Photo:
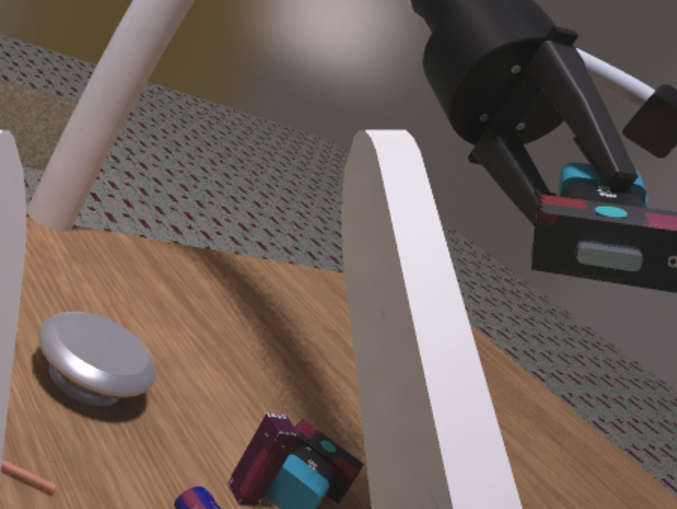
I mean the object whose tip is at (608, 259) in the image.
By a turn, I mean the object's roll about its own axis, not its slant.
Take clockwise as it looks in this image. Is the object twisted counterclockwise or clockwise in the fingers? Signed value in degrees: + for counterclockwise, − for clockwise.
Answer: +23

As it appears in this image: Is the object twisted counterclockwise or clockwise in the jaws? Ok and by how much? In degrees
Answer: Counterclockwise, 23°

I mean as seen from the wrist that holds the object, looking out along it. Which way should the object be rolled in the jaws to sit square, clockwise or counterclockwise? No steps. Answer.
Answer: Counterclockwise
